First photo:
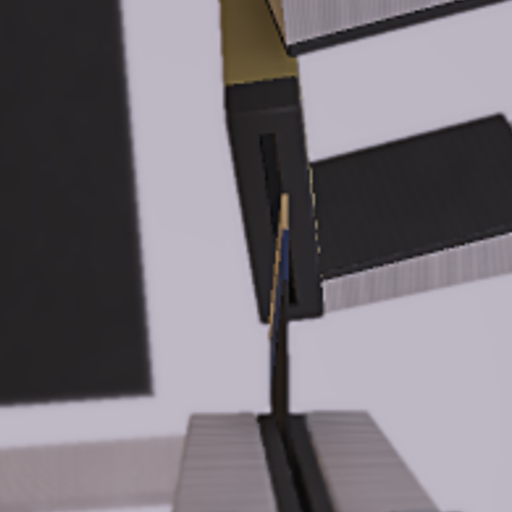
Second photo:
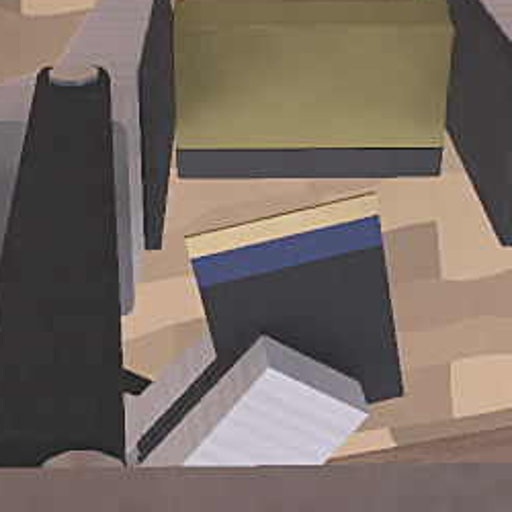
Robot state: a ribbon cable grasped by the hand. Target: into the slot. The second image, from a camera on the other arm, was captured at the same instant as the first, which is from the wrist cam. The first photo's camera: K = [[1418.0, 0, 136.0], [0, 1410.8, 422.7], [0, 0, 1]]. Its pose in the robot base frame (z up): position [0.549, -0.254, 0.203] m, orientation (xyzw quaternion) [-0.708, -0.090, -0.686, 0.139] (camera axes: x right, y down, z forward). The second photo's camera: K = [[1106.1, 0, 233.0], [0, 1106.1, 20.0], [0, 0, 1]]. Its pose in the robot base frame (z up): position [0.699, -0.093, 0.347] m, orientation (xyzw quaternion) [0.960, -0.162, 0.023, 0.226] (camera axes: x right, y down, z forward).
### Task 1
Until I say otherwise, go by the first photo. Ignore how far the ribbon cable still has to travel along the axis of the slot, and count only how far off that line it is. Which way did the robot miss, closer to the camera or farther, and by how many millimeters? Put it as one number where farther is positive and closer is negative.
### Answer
-3.6 mm
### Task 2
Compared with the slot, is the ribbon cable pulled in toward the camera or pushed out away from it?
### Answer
Pulled in
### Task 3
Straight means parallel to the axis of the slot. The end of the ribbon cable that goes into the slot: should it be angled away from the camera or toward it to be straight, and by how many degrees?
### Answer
Away from the camera, 10°
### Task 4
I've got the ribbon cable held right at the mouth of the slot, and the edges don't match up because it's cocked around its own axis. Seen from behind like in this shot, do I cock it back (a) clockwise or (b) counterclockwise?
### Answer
b
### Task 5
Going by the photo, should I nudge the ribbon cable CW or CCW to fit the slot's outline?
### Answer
Nudge it 8° CCW.
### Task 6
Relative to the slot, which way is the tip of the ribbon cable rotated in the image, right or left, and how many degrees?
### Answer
Right, 3 degrees
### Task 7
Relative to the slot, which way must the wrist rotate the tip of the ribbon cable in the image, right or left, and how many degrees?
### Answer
Left, 3 degrees
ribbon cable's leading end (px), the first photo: (277, 268)
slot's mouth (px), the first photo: (278, 227)
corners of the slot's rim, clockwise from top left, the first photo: (259, 136), (272, 135), (295, 305), (284, 307)
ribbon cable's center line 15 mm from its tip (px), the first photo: (279, 388)
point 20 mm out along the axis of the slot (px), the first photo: (289, 362)
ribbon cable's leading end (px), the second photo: (280, 214)
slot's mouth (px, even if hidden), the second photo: (307, 162)
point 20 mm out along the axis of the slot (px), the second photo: (304, 272)
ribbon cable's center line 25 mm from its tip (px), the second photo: (304, 334)
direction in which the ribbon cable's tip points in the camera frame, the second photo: [-0.17, -0.84, -0.52]
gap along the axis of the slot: 9.5 mm
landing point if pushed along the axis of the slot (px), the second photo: (281, 160)
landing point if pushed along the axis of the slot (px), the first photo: (272, 206)
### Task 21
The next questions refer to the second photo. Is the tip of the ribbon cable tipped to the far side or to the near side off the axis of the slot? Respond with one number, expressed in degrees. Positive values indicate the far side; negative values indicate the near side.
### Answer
-4
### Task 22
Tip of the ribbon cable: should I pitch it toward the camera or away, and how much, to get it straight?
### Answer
Away, 4°
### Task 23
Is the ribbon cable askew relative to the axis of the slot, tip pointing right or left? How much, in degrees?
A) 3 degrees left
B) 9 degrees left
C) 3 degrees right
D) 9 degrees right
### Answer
B
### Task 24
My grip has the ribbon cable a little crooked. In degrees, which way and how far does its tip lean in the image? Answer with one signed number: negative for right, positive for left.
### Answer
9°
